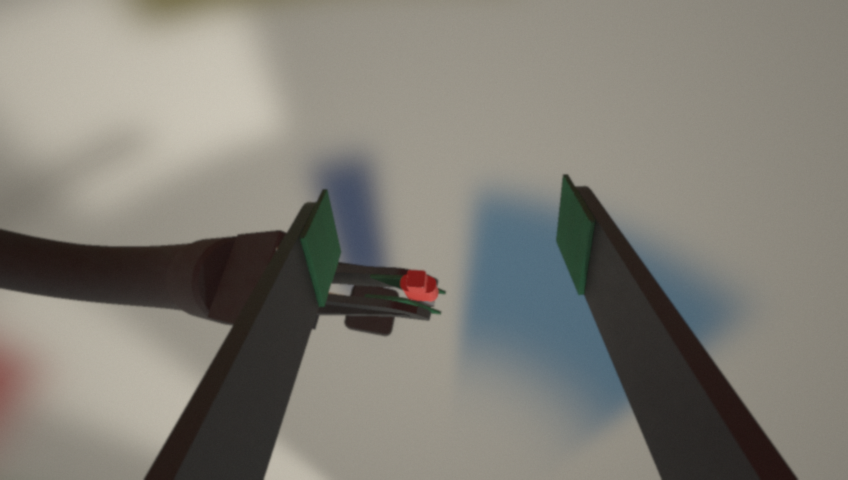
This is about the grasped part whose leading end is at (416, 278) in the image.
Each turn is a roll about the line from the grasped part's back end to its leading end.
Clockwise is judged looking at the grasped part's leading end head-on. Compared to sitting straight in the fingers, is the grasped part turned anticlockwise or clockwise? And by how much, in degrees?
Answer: 7.6° anticlockwise

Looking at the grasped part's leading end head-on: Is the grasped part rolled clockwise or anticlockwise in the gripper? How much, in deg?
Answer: 7.6° anticlockwise
